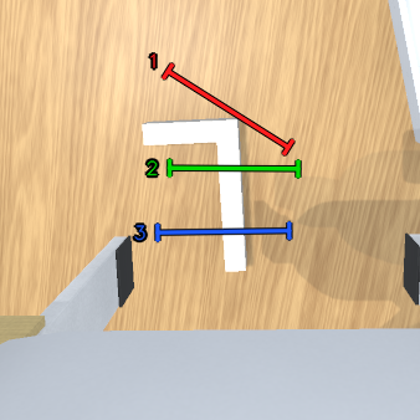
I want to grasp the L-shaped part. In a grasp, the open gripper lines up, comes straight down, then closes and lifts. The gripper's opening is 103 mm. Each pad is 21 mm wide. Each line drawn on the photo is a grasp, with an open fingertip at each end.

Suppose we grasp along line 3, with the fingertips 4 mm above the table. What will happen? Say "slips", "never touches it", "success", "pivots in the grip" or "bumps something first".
success
